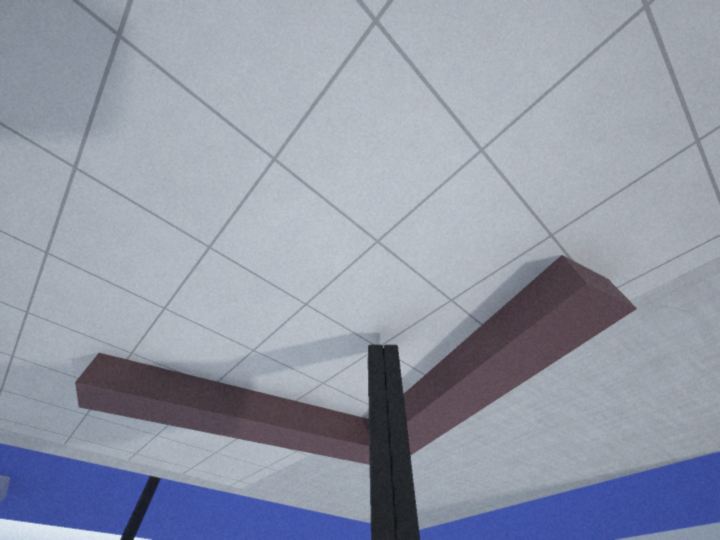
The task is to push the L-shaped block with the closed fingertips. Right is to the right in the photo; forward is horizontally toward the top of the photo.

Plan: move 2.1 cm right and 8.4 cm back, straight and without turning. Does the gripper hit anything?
Yes
